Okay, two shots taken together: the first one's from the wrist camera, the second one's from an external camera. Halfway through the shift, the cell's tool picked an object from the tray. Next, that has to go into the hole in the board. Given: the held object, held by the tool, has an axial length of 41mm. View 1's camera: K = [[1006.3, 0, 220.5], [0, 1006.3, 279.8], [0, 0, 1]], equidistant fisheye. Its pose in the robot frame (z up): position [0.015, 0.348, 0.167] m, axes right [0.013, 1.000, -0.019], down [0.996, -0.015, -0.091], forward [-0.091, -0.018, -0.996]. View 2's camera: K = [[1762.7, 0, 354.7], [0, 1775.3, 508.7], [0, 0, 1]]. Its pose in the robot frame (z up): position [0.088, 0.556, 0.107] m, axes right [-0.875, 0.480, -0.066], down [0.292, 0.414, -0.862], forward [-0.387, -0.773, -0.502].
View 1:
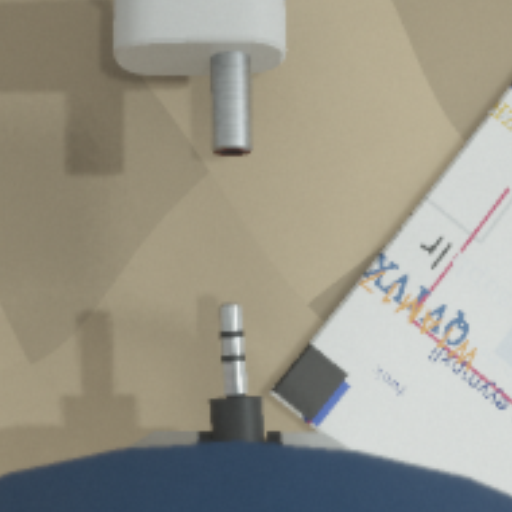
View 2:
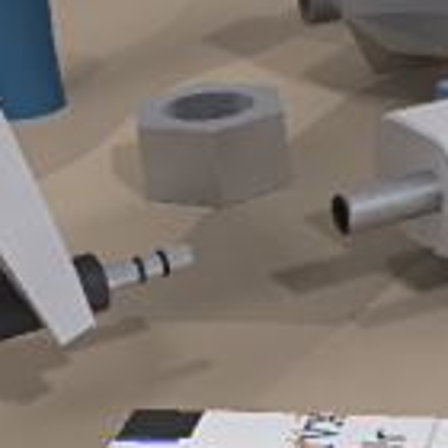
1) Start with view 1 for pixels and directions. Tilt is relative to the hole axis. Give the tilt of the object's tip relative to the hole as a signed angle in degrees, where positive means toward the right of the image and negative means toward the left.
-3°
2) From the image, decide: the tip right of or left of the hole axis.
left
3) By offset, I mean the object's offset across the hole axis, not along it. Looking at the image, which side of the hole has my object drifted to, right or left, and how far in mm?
Left, 0.7 mm
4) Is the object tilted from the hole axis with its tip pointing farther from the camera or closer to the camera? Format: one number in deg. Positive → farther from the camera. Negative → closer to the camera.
0
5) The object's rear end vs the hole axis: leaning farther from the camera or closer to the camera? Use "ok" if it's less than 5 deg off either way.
ok
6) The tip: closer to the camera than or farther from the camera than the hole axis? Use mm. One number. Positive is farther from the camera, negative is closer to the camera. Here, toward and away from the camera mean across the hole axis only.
0.4
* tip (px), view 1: (229, 303)
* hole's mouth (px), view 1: (232, 152)
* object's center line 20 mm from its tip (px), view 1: (238, 437)
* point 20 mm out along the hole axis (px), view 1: (234, 284)
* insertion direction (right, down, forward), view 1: [-0.01, -1.00, 0.09]
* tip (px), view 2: (191, 254)
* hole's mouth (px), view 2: (341, 215)
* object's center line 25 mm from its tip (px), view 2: (20, 303)
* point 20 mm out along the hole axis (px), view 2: (211, 248)
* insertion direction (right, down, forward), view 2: [0.87, -0.29, 0.39]
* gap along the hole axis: 22.8 mm
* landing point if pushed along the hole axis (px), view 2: (338, 215)
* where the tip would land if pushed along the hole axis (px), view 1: (227, 152)
